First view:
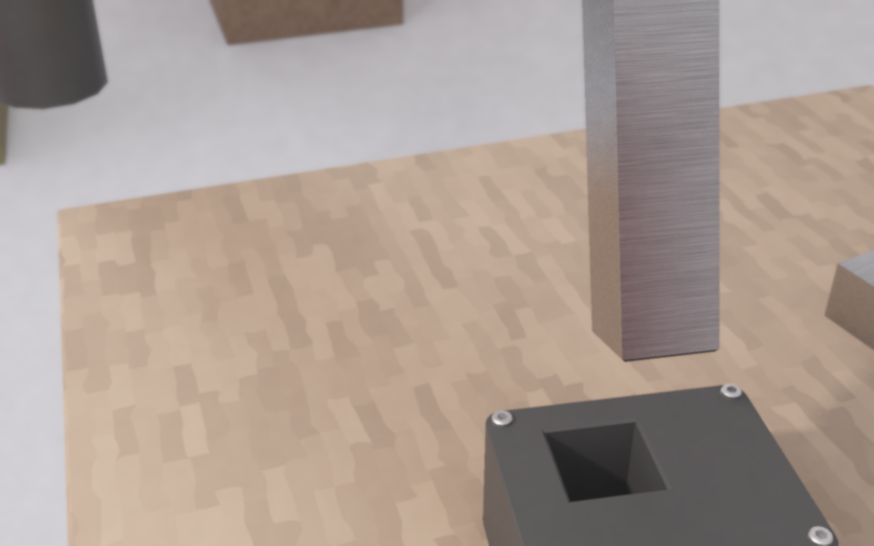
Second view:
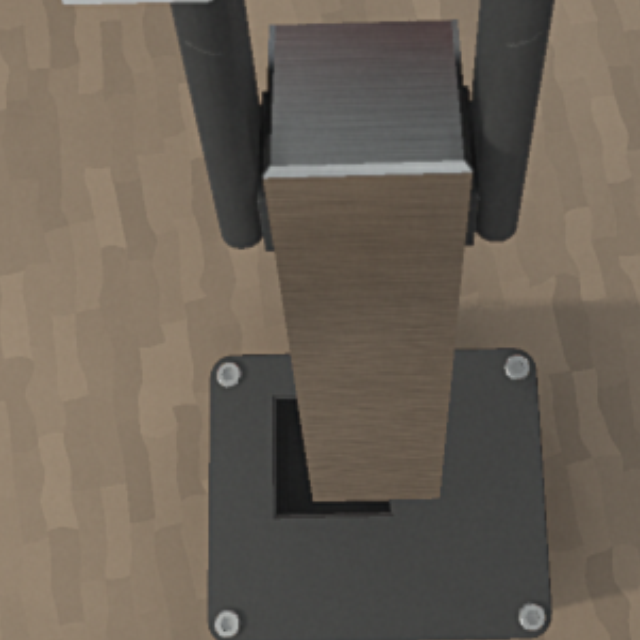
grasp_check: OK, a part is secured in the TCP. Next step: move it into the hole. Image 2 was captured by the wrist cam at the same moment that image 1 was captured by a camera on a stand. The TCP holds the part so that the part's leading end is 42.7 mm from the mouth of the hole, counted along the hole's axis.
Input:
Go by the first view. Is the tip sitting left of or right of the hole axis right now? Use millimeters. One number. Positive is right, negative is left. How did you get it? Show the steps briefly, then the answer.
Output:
Tip at (653, 343), hole at (604, 457)
Gap along the axis ≈ 42.7 mm
Pushed straight in, it lands at (637, 450)
Its miss has a component of 32.2 px right
Scale that way ≈ 3.27 px/mm
Offset = 32.2 / 3.27 = 9.8 mm
Answer: 9.8

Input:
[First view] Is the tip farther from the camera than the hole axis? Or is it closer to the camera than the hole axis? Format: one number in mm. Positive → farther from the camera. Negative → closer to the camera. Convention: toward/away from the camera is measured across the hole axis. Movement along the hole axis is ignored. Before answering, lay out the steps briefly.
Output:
Tip at (653, 343), hole at (604, 457)
Gap along the axis ≈ 42.7 mm
Pushed straight in, it lands at (637, 450)
Its miss has a component of 12.4 px farther from the camera
Scale that way ≈ 2.23 px/mm
Offset = 12.4 / 2.23 = 5.6 mm
Answer: 5.6

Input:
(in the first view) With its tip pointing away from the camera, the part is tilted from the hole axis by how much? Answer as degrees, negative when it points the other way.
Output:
-19

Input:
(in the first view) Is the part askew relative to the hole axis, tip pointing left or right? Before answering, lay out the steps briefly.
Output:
Tip at (653, 343)
50 mm back along its center line: (650, 172)
If it were straight, that would be at (674, 193)
The difference has a component of 26.4 px left
At about 3.77 px/mm, that's 26.4 / 3.77 = 7.0 mm
Its tail end leans asin(7.0 / 50) = 8° that way, so its tip points right
Answer: right
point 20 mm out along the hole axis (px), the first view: (610, 409)
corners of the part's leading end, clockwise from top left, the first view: (596, 335), (679, 326), (714, 351), (624, 362)
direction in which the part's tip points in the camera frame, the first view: [0.06, 0.97, 0.23]
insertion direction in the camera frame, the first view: [0.00, 0.83, 0.56]
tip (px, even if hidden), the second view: (374, 442)
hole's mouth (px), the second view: (332, 454)
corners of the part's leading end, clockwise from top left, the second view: (318, 391), (428, 389), (434, 495), (318, 498)
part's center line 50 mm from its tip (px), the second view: (371, 339)
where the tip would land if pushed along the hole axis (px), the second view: (374, 448)

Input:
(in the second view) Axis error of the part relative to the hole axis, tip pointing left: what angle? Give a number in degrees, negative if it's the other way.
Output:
-1
